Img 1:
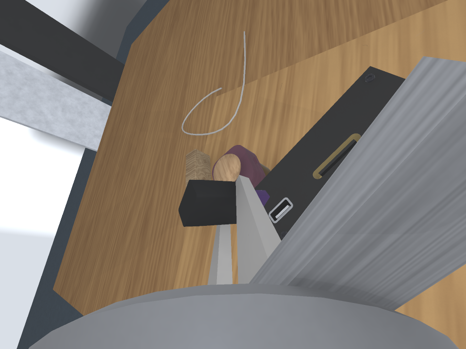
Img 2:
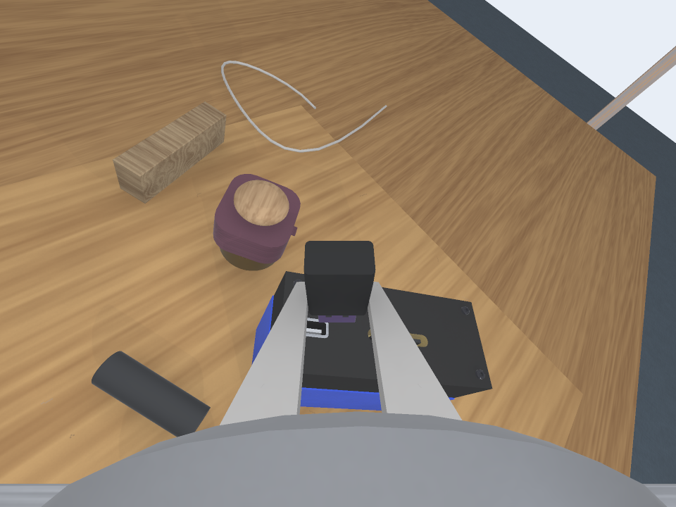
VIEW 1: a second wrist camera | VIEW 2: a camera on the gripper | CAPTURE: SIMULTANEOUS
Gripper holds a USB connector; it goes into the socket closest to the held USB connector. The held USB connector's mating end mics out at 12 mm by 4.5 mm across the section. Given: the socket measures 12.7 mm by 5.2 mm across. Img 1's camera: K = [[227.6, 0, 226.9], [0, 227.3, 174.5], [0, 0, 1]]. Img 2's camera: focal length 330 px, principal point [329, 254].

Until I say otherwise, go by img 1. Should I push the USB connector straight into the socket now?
Not yet. Swing the USB connector's rear end 17 degrees toward the top of the picture and 10 degrees nearer to the camera, pivoting on its tip. Shift the USB connector 4.5 mm further from the camera. Then guide it straight in.
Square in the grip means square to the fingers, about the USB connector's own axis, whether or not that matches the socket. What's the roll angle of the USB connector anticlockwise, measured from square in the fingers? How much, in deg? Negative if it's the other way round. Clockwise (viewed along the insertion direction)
0
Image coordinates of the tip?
[261, 202]
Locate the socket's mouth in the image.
[280, 210]
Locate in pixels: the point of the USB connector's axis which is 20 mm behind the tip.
[224, 203]
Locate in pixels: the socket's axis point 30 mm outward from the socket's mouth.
[246, 196]
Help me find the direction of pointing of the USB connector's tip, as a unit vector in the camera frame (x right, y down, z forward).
[0.85, 0.06, 0.53]
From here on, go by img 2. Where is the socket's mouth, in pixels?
[310, 327]
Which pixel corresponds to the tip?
[336, 316]
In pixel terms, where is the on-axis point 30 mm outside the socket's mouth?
[337, 297]
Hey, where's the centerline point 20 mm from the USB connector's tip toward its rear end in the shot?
[338, 288]
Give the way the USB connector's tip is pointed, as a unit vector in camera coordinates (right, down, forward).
[0.00, 0.54, 0.84]
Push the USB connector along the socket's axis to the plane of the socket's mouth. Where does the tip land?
[315, 337]
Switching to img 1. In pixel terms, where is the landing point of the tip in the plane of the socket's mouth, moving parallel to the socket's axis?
[287, 212]
